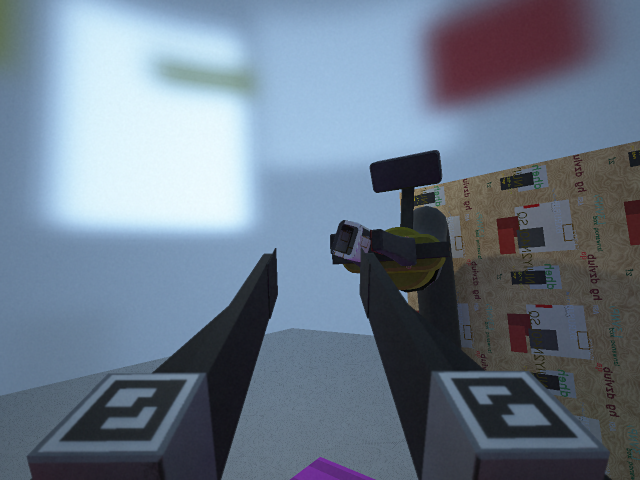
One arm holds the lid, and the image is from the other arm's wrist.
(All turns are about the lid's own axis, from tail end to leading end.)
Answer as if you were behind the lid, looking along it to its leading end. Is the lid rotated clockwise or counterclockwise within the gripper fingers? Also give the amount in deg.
Counterclockwise, 21°
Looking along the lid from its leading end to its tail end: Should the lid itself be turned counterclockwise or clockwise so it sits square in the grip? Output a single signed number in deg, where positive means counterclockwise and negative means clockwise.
+21
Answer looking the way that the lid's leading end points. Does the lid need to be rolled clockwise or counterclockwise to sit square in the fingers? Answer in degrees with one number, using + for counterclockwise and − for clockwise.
-21
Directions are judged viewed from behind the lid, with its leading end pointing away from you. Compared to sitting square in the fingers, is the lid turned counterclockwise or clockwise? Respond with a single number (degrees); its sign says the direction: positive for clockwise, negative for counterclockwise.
-21
